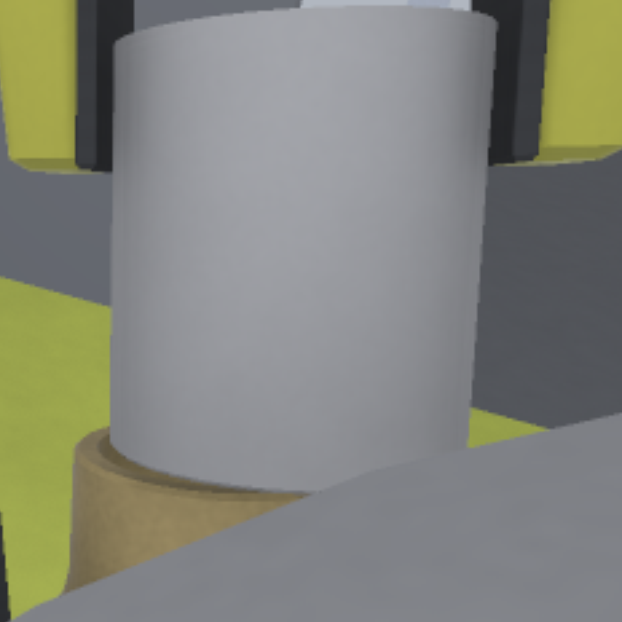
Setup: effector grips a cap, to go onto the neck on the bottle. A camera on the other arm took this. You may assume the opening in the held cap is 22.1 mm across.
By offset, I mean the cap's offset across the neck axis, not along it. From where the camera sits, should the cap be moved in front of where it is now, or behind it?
behind
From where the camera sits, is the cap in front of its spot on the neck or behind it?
in front
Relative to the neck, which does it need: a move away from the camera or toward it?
away
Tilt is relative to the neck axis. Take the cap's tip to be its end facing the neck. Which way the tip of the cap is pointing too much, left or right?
It points too much to the right.
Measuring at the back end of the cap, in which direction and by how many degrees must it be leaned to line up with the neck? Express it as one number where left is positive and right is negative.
-2°
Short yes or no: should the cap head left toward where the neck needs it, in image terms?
Yes
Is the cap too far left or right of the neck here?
right
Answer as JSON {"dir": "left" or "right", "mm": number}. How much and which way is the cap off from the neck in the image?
{"dir": "right", "mm": 5}
